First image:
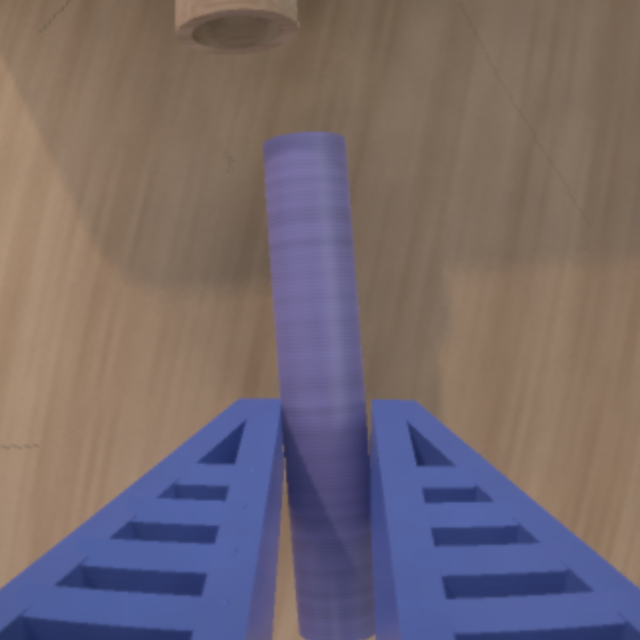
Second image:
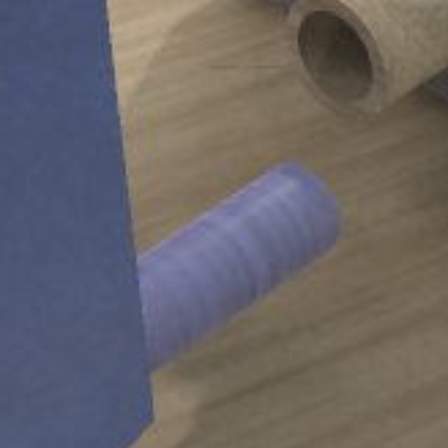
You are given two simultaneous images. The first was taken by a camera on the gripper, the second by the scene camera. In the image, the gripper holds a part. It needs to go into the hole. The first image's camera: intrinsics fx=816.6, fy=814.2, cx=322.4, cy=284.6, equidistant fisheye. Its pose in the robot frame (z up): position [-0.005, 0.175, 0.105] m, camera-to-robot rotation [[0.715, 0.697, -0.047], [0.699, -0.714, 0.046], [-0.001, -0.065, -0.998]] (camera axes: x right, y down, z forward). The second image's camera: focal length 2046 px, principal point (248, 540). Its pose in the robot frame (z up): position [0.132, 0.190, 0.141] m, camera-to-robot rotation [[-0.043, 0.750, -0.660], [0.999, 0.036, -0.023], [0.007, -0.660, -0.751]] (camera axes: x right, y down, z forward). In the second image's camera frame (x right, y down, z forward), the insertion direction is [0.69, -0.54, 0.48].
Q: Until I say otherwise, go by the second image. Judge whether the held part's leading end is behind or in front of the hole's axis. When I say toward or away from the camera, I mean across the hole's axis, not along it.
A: behind
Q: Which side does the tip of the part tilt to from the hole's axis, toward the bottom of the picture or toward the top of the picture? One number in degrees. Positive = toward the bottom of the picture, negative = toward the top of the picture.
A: 0
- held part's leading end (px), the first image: (304, 142)
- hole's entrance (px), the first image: (237, 33)
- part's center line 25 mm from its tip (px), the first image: (319, 361)
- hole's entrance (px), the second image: (334, 58)
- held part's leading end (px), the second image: (304, 207)
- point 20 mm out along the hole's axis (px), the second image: (188, 150)
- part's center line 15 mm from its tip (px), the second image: (194, 282)
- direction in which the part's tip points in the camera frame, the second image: [0.69, -0.54, 0.48]
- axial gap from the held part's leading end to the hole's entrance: 10.7 mm
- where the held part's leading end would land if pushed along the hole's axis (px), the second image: (378, 158)
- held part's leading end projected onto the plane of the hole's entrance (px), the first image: (297, 55)
